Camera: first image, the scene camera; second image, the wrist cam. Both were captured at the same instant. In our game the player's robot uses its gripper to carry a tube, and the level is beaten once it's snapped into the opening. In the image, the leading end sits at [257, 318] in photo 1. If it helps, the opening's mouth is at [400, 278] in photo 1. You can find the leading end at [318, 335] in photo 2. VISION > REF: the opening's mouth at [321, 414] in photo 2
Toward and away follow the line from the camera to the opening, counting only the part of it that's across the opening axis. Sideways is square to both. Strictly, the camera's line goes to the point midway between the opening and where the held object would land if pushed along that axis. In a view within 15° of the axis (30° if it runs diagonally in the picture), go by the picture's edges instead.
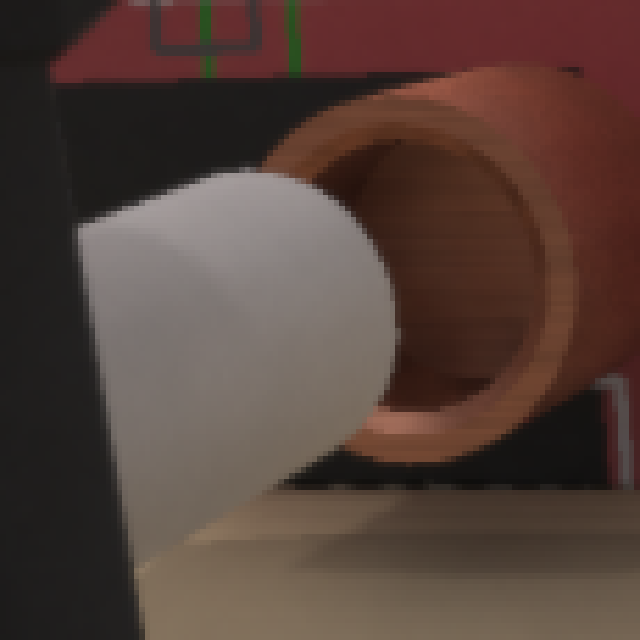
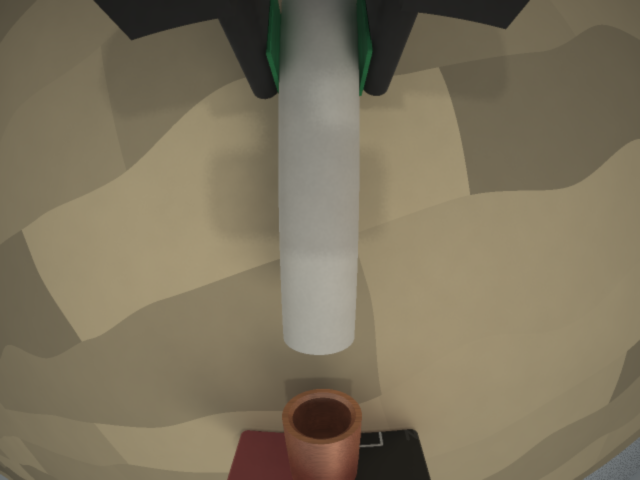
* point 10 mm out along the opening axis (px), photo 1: [359, 294]
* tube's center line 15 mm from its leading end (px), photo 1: [174, 359]
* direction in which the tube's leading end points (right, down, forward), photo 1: [0.38, 0.06, 0.92]
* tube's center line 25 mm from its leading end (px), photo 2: [318, 245]
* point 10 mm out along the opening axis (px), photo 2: [321, 393]
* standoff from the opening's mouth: 32.3 mm
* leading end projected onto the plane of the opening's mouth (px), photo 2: [321, 416]
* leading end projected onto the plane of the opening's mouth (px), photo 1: [399, 263]
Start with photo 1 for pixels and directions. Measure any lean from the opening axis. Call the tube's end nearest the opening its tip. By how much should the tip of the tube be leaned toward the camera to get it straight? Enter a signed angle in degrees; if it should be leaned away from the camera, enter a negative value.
-2°
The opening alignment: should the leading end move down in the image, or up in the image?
down
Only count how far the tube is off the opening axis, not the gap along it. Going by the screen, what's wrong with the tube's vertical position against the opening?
It's high
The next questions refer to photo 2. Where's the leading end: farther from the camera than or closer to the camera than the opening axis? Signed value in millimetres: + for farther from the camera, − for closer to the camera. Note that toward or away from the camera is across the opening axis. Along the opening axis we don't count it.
-1.0
